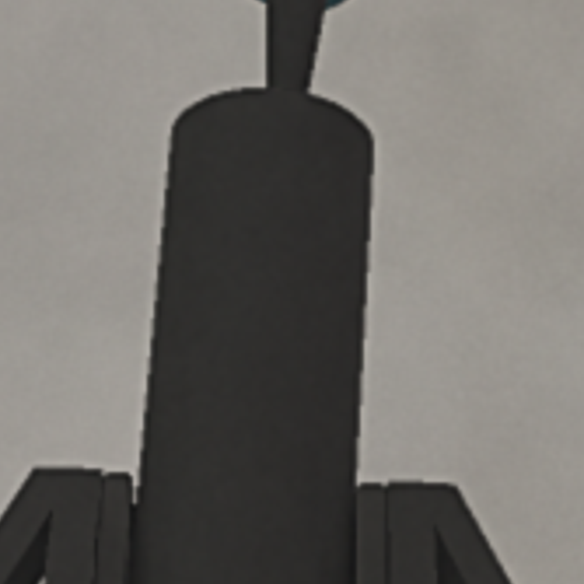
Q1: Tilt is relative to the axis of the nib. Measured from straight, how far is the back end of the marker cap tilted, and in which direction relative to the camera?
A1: 4.0°, away from the camera

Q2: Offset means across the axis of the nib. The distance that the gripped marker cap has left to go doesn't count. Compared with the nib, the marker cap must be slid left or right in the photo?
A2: Right

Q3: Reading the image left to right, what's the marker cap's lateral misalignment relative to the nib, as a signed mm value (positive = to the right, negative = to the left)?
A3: -0.6 mm

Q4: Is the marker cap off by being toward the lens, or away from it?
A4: Toward the lens, 2.4 mm.

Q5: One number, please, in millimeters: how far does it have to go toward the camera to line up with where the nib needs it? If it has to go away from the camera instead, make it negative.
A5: -2.4 mm
